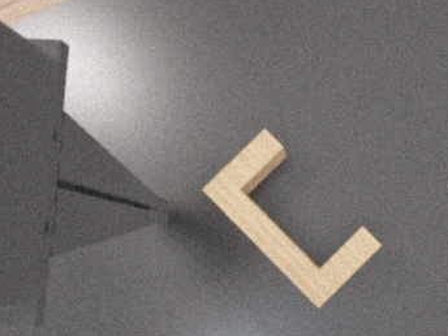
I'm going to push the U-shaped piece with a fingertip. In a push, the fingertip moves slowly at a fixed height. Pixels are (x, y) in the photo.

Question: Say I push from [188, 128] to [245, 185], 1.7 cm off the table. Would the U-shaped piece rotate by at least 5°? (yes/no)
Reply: no
